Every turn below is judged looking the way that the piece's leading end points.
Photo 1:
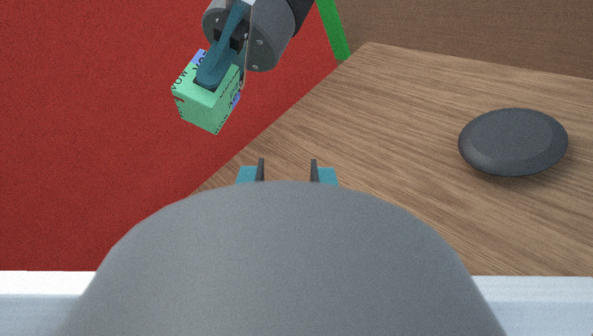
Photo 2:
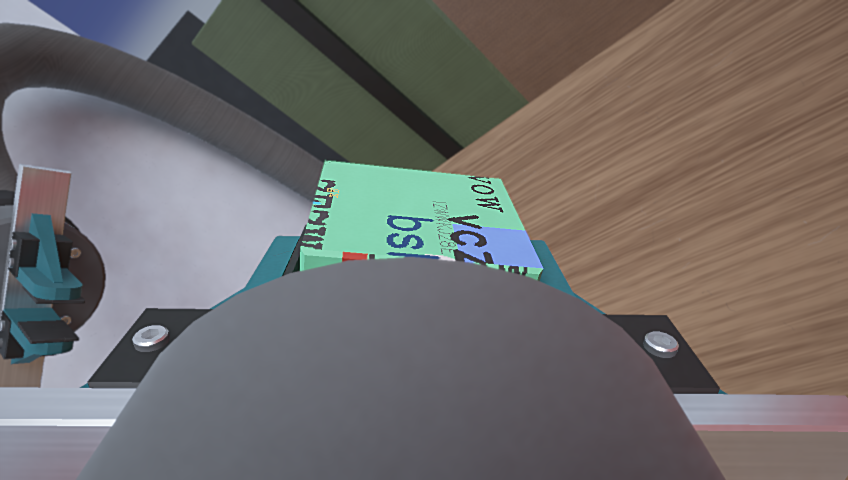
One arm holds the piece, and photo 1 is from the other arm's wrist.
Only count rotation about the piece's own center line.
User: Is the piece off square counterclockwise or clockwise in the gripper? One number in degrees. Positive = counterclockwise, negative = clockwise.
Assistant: -6

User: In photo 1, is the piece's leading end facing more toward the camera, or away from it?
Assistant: Toward

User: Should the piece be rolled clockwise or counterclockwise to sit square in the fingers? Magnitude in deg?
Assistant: 6° counterclockwise
